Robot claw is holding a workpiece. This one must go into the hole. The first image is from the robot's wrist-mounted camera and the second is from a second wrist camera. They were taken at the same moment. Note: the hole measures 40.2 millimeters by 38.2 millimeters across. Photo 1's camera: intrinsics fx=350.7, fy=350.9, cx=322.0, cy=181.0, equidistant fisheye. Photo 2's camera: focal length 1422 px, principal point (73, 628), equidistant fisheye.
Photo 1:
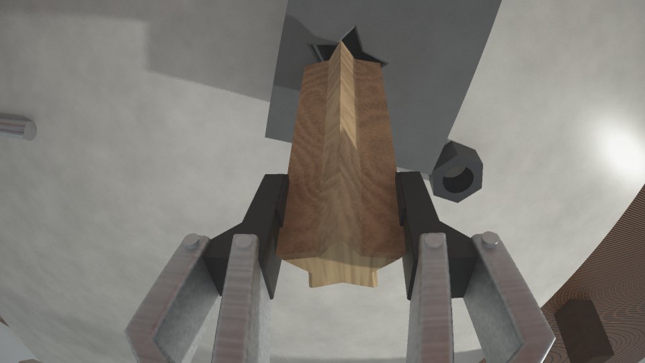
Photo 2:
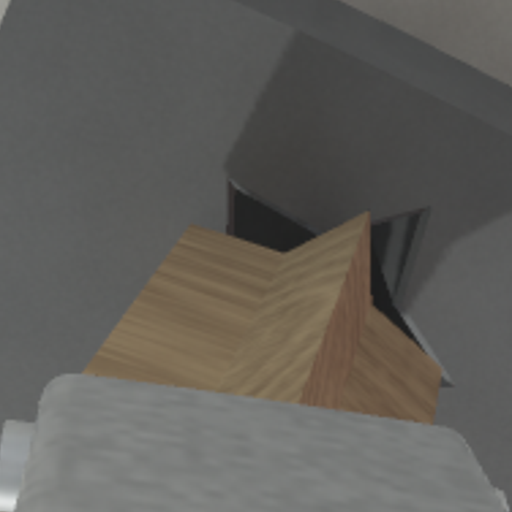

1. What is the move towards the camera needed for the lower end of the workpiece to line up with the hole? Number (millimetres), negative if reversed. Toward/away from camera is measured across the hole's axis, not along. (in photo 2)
-1.7
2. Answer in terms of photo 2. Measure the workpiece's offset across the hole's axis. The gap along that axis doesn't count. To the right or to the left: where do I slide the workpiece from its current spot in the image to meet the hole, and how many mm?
To the right, 1.9 mm
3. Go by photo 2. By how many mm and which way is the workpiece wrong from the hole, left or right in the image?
1.9 mm left
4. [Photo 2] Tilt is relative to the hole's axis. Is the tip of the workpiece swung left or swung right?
It's swung right.
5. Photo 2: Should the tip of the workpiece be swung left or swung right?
It should be swung left.
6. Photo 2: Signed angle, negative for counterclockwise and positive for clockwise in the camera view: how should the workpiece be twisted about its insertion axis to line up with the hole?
16.3°
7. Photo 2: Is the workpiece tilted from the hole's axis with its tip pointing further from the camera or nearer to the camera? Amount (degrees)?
further, 4.0°
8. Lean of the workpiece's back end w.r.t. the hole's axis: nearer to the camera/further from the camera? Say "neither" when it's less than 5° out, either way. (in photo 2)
neither
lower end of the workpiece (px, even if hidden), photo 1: (342, 73)
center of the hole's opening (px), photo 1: (344, 65)
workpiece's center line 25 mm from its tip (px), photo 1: (342, 101)
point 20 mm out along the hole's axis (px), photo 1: (344, 77)
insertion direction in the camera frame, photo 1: [0.07, -0.59, 0.81]
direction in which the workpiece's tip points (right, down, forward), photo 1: [0.04, -0.75, 0.66]
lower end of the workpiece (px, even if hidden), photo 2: (297, 328)
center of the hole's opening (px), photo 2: (309, 319)
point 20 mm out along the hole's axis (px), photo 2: (321, 383)
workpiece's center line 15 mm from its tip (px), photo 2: (278, 373)
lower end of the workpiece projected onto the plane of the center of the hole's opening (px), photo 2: (294, 310)
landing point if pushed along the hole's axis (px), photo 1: (343, 69)
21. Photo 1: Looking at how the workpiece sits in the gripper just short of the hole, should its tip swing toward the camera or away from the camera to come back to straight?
Its tip should swing 12.7° away from the camera.
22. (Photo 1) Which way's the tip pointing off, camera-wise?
Toward the camera.
